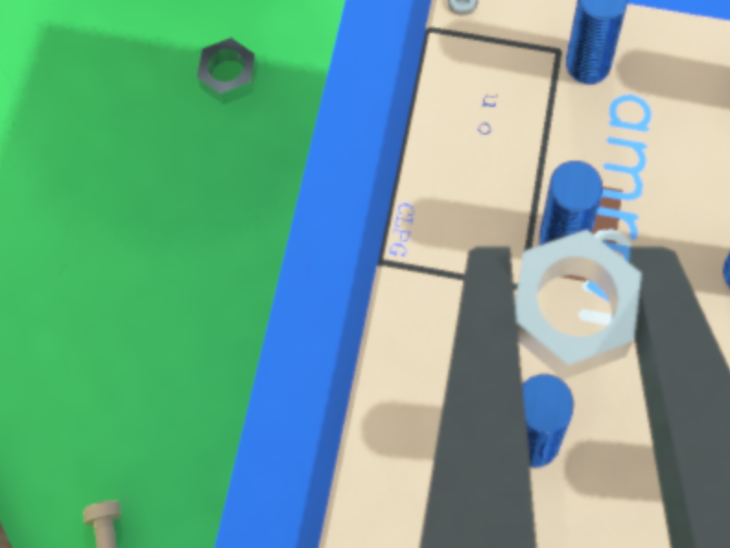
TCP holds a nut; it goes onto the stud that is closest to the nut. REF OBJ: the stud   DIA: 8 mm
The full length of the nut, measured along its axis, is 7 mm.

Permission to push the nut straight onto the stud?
Yes. It's lined up and straight, so slide it straight on.
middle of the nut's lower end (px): (572, 313)
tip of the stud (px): (545, 402)
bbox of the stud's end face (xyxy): [517, 373, 574, 431]
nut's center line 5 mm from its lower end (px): (576, 300)
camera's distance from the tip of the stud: 21.7 cm
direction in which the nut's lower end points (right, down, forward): [0.00, 0.51, 0.86]
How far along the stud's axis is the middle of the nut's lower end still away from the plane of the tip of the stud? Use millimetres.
Hard to tell from nearly end-on: probably 36 to 59 mm. A look from the side would settle it.
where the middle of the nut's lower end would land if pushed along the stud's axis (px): (545, 402)
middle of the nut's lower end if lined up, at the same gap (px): (572, 313)
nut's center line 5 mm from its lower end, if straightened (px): (576, 300)
